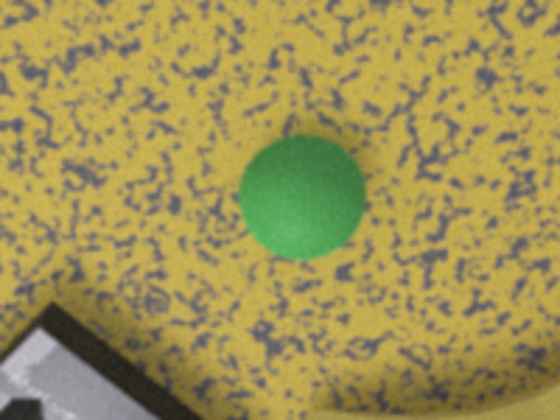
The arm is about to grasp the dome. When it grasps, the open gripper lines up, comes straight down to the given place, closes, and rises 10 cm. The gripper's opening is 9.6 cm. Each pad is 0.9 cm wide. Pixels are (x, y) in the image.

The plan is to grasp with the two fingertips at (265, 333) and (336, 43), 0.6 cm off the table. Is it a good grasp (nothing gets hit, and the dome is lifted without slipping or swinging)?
Yes
